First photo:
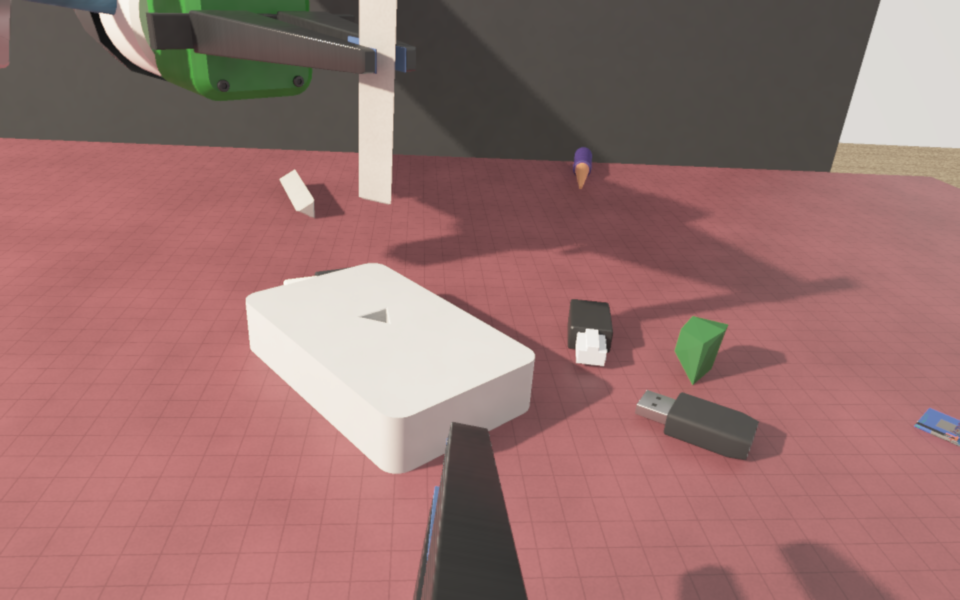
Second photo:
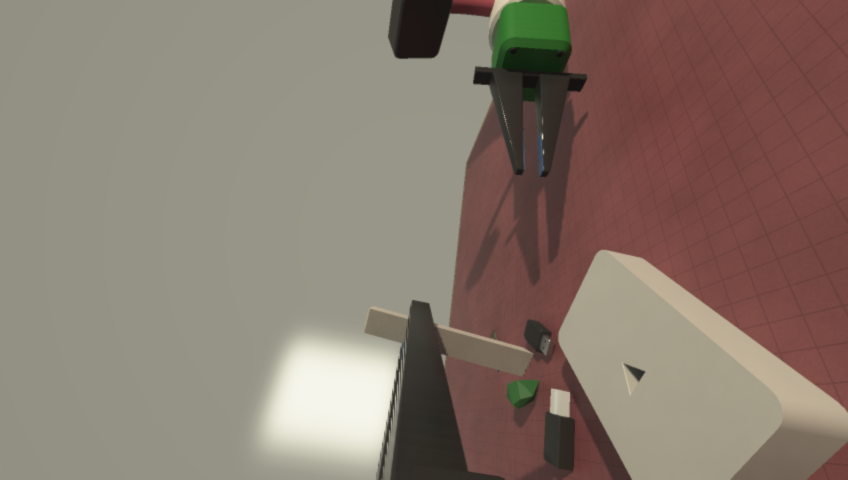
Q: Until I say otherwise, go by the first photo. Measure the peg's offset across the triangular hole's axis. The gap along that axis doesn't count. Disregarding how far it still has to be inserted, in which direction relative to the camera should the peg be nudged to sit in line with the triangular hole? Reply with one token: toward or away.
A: toward
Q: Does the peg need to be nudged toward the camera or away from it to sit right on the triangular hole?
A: Toward it
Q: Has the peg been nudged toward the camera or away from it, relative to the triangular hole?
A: Away from it
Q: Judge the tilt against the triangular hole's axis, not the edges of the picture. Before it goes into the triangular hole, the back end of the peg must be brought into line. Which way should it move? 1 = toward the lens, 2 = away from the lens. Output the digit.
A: 2
